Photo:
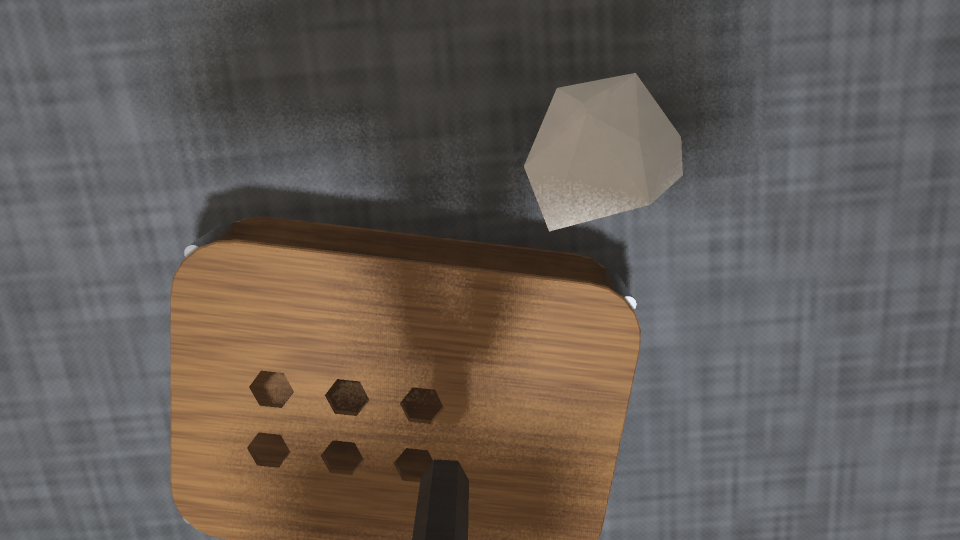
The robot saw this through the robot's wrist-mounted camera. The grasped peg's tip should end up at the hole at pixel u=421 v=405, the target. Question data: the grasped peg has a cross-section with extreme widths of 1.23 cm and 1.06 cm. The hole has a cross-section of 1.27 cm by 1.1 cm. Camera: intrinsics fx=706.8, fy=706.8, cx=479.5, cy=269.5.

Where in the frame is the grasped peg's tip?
(444, 478)
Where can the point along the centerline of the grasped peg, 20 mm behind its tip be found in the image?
(441, 526)
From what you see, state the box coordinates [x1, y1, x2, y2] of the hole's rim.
[400, 387, 442, 423]
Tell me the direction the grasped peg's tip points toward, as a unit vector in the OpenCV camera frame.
[-0.01, -0.25, 0.97]
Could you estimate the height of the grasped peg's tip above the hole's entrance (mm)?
26.1 mm
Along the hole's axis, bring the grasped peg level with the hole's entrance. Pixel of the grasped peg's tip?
(448, 426)
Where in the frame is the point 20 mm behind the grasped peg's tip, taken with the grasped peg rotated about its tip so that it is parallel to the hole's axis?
(441, 529)
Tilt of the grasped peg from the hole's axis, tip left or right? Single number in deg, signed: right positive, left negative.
1
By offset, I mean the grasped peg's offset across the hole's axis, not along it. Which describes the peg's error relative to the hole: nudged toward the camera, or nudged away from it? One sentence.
It's nudged away from the camera.
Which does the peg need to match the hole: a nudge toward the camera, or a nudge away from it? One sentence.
It needs a nudge toward the camera.
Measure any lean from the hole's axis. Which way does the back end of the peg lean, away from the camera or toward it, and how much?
Toward the camera, 3 degrees.
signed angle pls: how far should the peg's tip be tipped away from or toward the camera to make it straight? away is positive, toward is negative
-3°
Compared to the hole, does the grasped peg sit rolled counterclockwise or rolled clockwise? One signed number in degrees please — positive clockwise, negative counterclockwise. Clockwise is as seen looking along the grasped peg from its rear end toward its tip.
-3
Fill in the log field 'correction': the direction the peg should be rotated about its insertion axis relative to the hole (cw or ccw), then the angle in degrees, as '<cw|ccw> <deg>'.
cw 3
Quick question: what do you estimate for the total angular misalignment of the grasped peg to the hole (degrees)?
3 deg
